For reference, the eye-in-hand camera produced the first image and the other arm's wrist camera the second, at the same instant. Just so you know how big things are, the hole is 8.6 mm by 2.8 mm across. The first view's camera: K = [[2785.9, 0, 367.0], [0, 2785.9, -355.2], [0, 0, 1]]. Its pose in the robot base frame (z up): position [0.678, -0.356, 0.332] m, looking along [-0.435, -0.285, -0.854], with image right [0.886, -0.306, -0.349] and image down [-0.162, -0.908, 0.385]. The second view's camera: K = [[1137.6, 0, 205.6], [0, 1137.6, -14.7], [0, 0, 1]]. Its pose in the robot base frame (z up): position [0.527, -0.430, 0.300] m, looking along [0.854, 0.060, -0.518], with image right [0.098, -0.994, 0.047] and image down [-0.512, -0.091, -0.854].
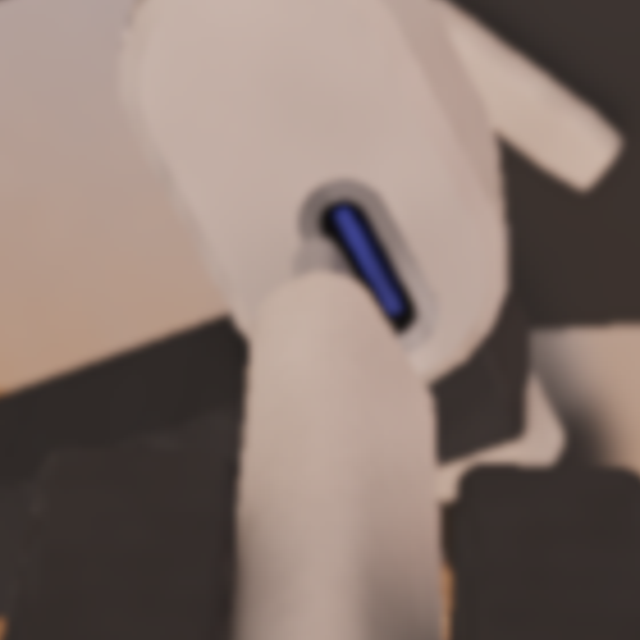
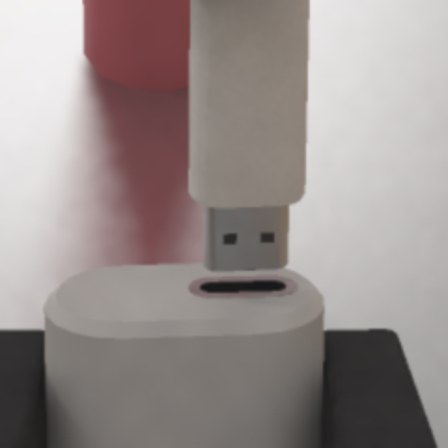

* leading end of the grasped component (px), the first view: (344, 302)
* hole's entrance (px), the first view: (368, 268)
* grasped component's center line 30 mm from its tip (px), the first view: (340, 625)
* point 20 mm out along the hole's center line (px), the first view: (364, 456)
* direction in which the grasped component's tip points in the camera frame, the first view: [0.00, -0.23, 0.97]
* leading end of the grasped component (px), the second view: (245, 266)
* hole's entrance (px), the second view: (243, 287)
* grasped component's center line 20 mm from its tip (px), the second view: (248, 64)
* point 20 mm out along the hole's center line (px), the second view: (244, 88)
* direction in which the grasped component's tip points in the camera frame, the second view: [-0.01, 0.99, 0.14]
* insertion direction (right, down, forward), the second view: [0.00, 0.99, 0.15]
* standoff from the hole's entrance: 0.003 m
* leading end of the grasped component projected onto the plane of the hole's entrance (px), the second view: (245, 292)
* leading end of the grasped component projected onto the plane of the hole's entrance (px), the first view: (345, 279)
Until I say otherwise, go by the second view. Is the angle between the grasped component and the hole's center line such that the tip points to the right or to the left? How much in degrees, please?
0°
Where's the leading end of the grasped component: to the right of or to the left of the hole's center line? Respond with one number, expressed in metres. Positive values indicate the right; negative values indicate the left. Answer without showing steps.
0.000
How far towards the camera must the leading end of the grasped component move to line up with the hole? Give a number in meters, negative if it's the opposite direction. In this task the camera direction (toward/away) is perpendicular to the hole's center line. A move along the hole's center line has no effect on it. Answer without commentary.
-0.001
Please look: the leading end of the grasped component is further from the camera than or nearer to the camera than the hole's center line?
nearer
